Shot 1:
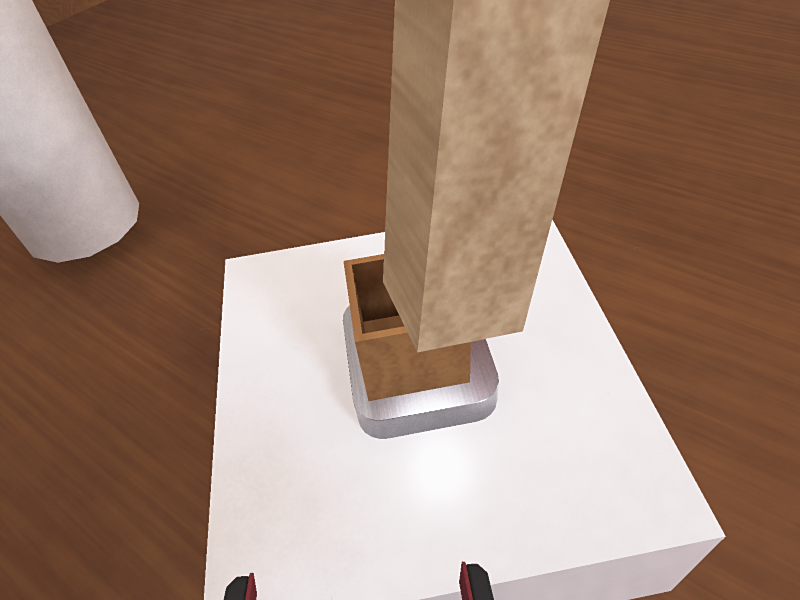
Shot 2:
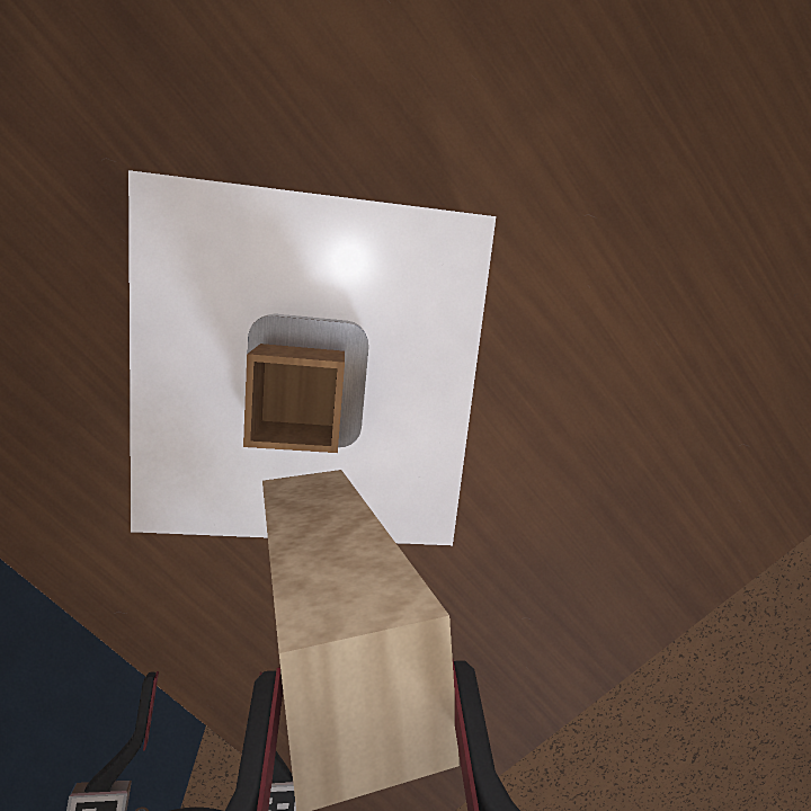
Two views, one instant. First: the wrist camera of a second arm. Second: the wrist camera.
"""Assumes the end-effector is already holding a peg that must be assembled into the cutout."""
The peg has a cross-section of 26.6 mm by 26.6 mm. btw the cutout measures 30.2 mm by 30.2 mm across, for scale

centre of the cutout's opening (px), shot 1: [403, 289]
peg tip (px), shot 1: [449, 305]
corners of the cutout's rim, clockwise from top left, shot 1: [351, 264], [439, 249], [460, 316], [362, 333]
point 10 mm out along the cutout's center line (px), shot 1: [400, 266]
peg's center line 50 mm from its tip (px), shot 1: [478, 105]
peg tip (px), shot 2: [306, 512]
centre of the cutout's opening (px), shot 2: [293, 405]
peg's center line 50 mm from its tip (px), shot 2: [326, 571]
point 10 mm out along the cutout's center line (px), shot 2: [291, 411]
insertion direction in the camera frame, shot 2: [-0.11, -0.22, 0.97]
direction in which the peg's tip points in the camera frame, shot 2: [-0.28, -0.11, 0.95]
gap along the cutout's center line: 25.0 mm
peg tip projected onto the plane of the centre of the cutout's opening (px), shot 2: [310, 485]
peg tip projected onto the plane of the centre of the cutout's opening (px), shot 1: [451, 364]

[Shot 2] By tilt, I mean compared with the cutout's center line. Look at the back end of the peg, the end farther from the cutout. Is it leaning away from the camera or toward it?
Toward it

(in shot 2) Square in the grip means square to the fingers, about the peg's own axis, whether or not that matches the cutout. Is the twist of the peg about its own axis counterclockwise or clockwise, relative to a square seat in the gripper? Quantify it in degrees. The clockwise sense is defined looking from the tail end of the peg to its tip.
counterclockwise, 3.9°

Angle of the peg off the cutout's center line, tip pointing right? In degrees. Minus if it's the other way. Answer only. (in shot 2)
-7.6

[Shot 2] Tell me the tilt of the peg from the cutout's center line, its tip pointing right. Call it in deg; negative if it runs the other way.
-7.6

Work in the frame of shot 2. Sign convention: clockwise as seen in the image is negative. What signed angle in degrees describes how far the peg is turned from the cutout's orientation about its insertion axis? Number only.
8.9

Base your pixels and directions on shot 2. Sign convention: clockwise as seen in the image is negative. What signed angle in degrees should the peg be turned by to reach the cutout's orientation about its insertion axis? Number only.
-8.9

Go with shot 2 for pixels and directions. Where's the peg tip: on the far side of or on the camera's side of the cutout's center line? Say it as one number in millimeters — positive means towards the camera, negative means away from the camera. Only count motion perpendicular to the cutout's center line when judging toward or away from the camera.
-29.8

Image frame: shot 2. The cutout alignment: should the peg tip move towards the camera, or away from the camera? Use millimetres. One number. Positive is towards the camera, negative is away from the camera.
29.8
